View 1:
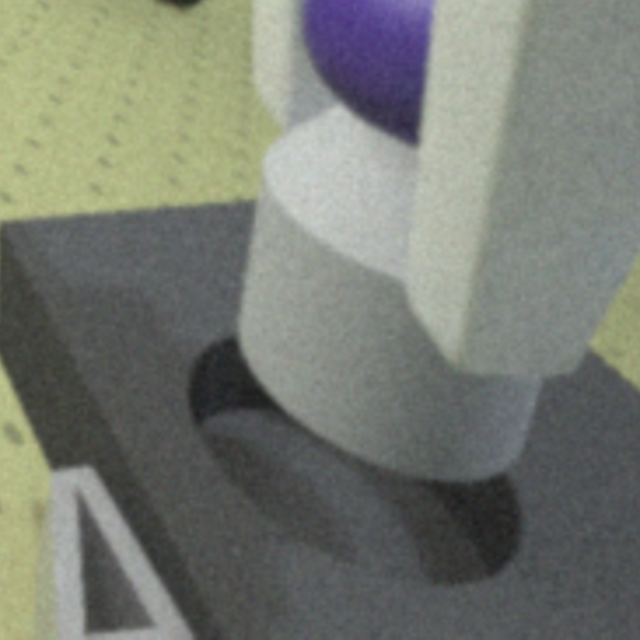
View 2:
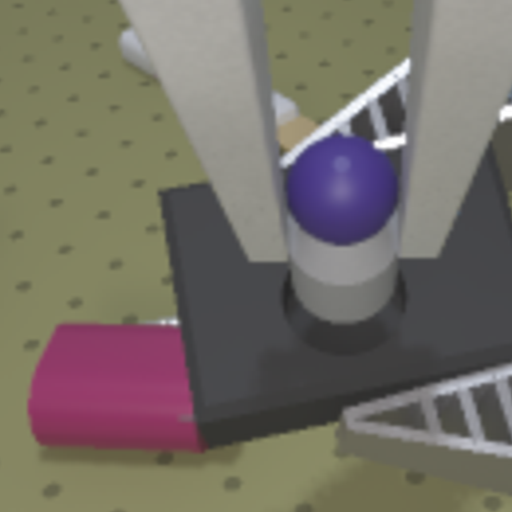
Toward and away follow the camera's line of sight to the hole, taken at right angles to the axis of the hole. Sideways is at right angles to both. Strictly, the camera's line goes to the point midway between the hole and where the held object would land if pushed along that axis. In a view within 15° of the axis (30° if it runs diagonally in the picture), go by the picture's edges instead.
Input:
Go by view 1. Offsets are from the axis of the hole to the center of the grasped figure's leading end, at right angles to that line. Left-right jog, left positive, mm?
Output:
0.6 mm
